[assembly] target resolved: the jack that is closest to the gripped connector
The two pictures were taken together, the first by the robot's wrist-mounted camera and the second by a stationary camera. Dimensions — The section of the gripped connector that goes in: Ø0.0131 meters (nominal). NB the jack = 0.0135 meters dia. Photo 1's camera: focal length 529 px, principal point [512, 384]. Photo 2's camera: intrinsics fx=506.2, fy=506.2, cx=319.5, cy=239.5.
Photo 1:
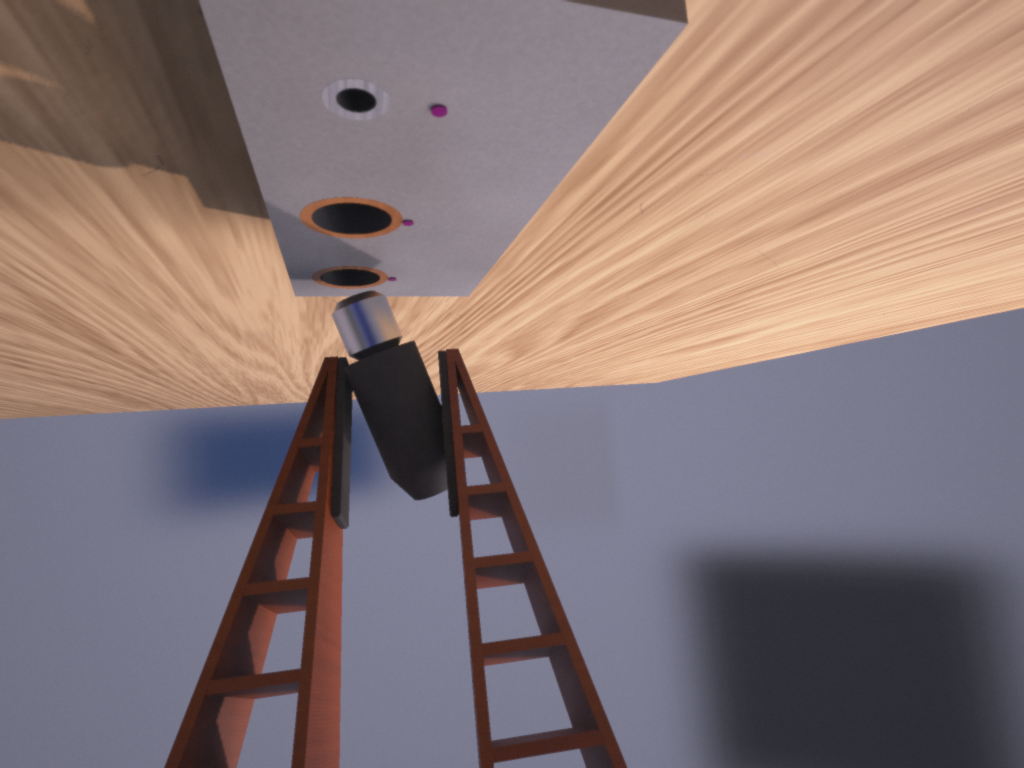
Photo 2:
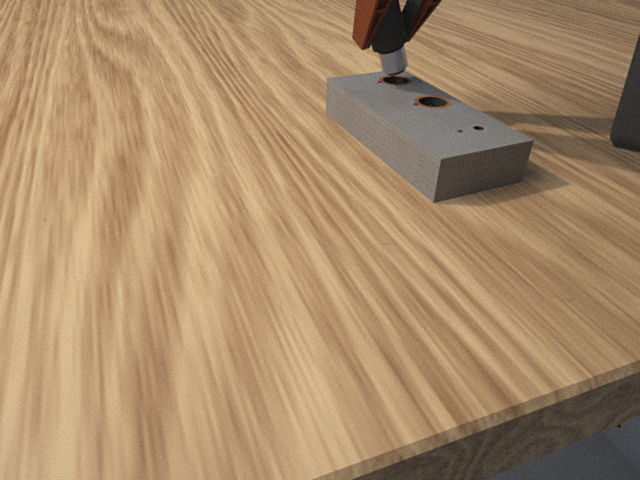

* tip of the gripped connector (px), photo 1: [355, 297]
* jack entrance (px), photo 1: [350, 278]
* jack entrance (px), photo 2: [395, 80]
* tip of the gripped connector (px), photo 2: [396, 71]
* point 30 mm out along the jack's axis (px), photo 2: [402, 18]
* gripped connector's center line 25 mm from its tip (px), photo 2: [384, 22]
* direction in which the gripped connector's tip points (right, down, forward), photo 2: [0.32, 0.74, 0.59]
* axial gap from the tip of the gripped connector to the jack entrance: 5.0 mm
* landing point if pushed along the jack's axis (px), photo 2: [395, 81]
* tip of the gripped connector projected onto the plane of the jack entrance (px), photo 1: [354, 276]

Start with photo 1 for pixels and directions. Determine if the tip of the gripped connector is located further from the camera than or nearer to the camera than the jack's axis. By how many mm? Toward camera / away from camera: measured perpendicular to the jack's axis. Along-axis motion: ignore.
nearer, 1.0 mm

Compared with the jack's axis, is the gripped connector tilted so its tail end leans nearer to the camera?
no

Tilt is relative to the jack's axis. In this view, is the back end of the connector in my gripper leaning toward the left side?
No

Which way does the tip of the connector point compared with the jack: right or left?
Left
